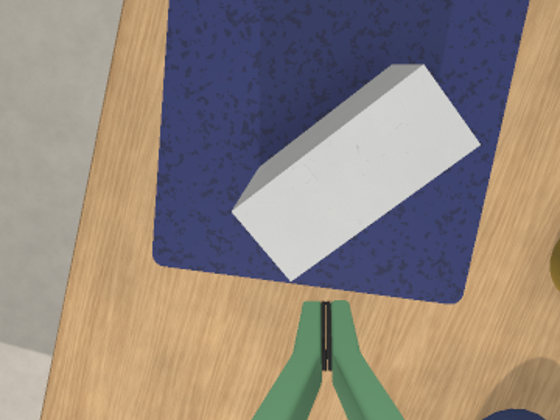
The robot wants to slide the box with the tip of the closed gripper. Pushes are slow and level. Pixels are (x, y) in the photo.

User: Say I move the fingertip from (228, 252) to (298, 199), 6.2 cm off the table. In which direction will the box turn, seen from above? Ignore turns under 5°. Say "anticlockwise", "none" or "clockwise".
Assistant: none

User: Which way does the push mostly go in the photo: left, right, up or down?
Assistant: right
